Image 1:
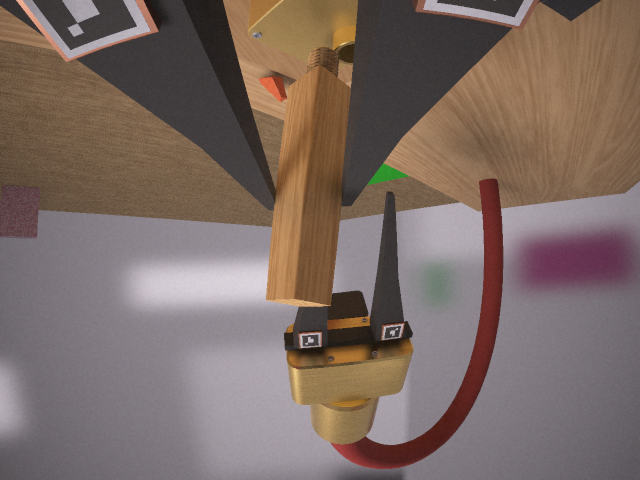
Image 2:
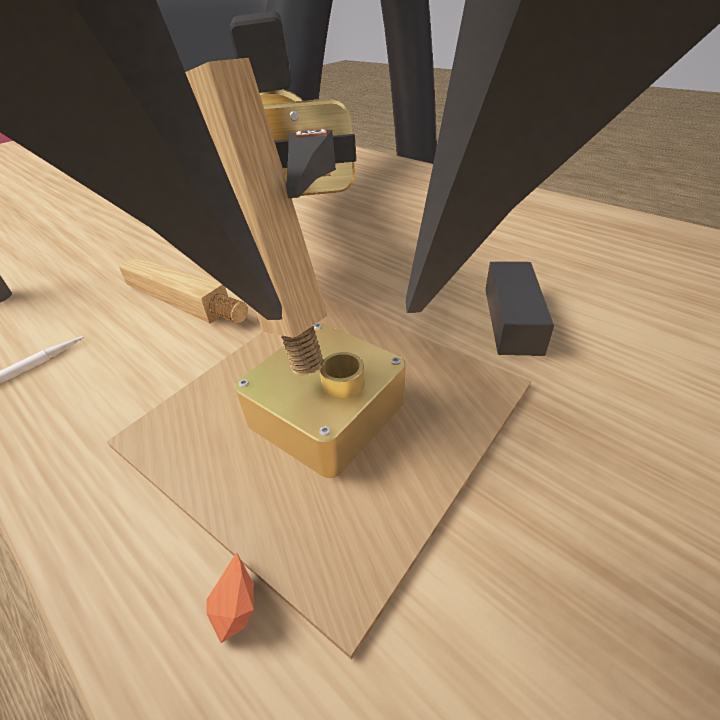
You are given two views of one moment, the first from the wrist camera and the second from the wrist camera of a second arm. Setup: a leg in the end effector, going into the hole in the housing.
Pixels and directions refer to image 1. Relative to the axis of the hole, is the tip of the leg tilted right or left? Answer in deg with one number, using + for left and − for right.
-6
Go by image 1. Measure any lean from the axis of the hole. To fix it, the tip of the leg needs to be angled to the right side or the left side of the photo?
It needs to be angled to the left side.
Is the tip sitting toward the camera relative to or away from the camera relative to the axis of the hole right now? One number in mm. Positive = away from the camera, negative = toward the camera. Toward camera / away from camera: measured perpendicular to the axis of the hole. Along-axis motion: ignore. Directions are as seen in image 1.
-1.6
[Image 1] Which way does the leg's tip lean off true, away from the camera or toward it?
Away
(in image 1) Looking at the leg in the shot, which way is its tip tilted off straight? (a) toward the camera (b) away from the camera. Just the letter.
b
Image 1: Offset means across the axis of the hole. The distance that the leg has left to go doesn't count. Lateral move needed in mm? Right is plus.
15.6 mm
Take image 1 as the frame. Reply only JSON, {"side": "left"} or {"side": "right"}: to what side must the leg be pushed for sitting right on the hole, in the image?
{"side": "right"}
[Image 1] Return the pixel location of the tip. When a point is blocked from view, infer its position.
(324, 57)
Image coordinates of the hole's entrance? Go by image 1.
(354, 53)
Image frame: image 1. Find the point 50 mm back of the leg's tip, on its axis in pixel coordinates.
(315, 131)
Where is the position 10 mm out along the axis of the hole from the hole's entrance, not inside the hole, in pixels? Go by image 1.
(356, 68)
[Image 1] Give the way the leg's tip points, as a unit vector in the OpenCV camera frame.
[0.08, -0.95, 0.30]
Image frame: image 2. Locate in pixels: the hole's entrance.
(341, 365)
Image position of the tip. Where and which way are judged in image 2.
(308, 367)
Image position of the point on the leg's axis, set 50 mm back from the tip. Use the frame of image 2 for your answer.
(277, 266)
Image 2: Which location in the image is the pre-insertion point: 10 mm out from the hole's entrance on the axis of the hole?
(340, 350)
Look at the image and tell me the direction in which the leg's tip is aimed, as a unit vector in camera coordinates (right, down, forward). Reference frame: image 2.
[0.20, 0.85, 0.48]
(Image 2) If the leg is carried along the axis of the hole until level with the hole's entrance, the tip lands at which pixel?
(308, 370)
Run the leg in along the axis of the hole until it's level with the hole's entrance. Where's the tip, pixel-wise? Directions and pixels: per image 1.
(323, 54)
